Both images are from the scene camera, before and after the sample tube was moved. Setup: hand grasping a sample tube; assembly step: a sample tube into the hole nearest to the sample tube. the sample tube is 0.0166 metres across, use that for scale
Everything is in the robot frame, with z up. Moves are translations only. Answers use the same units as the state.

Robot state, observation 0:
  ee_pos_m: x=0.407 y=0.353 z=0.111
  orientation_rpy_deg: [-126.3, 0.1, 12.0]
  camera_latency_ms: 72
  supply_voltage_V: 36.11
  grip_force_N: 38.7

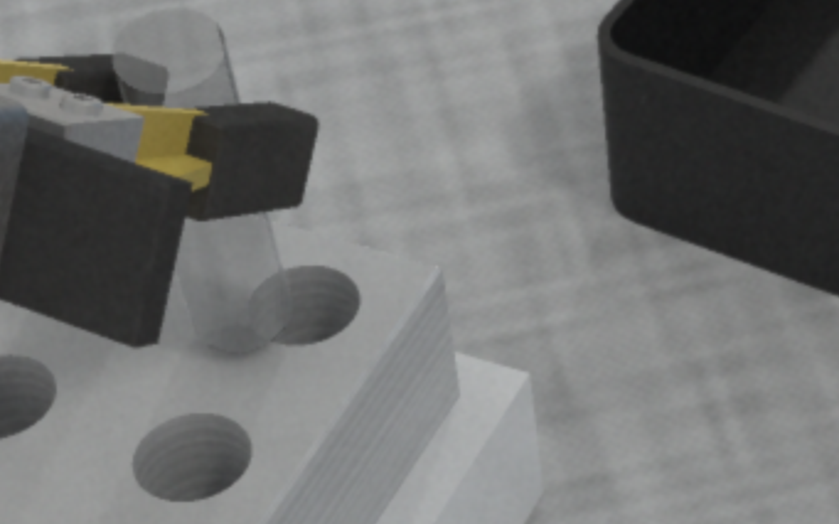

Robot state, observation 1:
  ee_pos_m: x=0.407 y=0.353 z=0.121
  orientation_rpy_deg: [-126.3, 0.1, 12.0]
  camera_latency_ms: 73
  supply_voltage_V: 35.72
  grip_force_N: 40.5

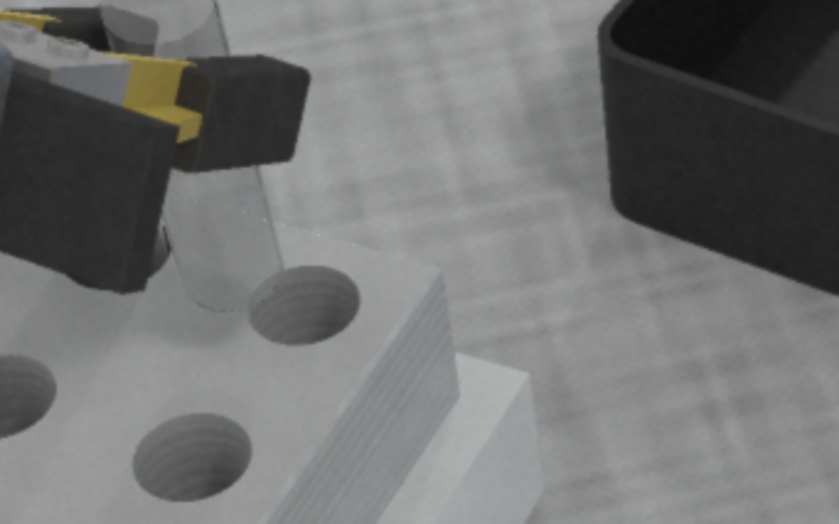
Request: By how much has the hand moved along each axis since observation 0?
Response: x=0.000 y=0.000 z=0.010
